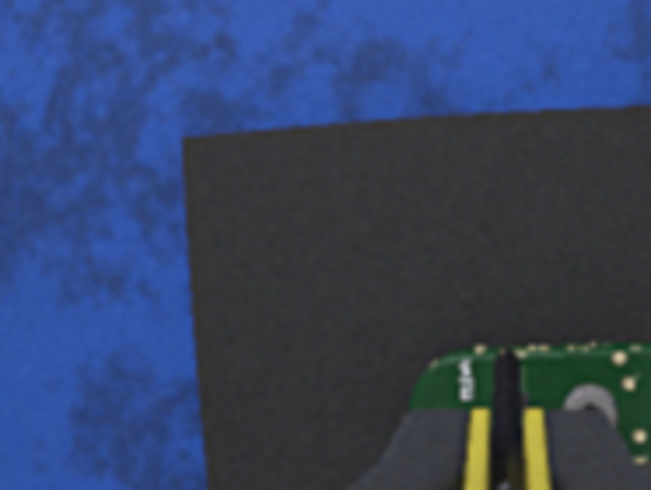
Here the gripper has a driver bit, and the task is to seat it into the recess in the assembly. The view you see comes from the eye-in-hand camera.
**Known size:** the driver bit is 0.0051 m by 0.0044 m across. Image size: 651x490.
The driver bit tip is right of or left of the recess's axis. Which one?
left
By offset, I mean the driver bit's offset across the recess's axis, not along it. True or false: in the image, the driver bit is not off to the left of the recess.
False
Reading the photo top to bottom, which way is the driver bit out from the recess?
Toward the top
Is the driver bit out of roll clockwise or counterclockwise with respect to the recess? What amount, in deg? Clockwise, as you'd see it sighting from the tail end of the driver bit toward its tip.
Can't tell exactly from this view: probably between 16° clockwise and 13° counterclockwise. I'd look again from closer, or from another side.
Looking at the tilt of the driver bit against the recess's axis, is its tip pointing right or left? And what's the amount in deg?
4° left
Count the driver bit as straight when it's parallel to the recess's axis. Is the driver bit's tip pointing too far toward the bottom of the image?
No
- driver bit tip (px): (507, 361)
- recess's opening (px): (590, 417)
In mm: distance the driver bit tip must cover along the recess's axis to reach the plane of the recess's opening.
Unclear when looking along the axis: about 0 to 17 mm. A side view would help.
